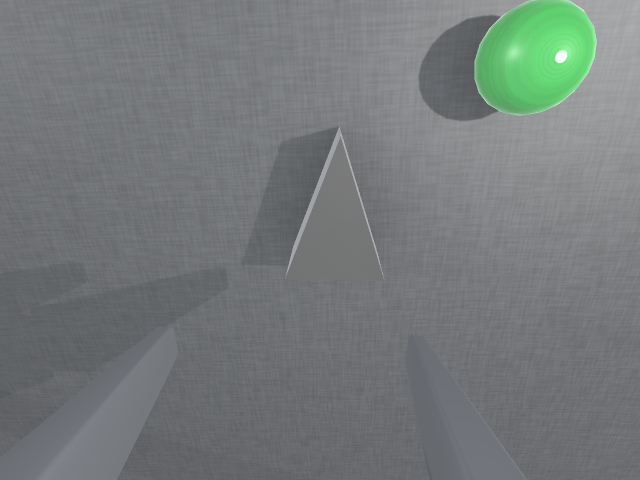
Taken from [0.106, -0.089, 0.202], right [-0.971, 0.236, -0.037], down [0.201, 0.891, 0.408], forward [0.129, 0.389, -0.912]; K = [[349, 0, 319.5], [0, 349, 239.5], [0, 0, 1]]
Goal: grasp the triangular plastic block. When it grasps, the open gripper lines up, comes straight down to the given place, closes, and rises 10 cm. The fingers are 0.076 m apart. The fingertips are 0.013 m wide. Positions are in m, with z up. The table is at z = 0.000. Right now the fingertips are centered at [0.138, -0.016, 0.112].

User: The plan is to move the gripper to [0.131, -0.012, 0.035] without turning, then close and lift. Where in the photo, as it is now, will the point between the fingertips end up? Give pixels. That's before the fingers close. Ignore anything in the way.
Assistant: [320, 249]

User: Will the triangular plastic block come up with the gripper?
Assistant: Yes.
